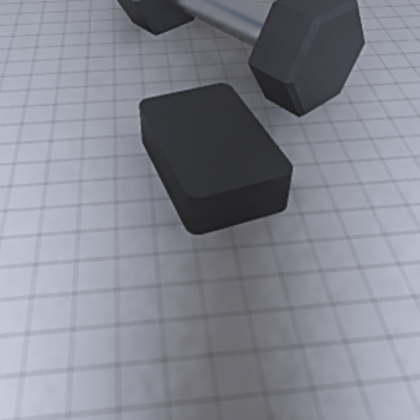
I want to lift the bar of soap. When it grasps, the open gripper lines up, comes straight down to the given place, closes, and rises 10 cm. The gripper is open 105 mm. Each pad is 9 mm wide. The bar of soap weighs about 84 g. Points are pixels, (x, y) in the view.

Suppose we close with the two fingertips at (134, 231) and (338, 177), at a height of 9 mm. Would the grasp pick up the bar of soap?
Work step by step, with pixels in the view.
Way in: clear.
The fingers overlap it by 16 mm from their tips.
Width at the pads: 52 mm
Once gripped, the pads press on it head-on.
Weight: about 84 g
Center of mass: (210, 152), 36 mm horizontally from the middle of where it's gripped
The pads can hold that.
Answer: Yes
